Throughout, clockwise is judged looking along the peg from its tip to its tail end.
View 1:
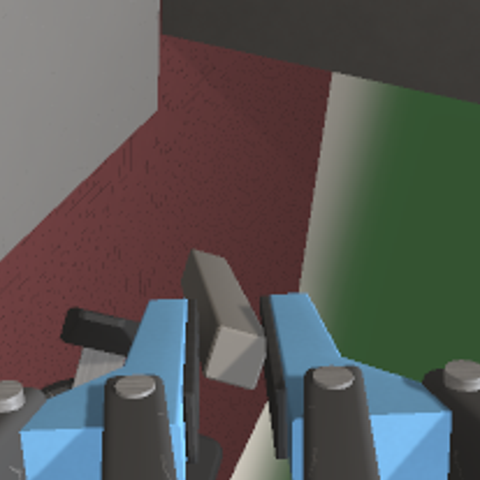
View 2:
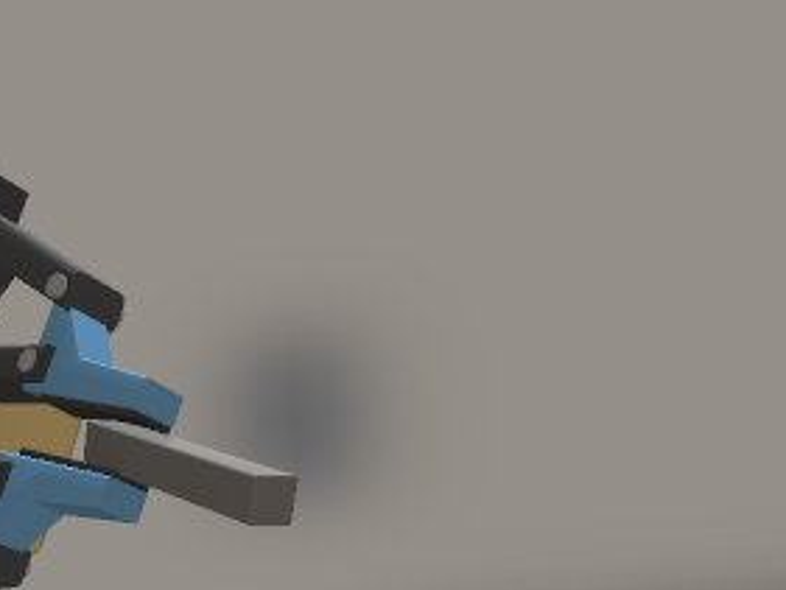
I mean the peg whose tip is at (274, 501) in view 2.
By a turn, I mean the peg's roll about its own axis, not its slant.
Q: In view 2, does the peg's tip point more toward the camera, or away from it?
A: Toward

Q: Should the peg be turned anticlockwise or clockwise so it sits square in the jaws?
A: Clockwise
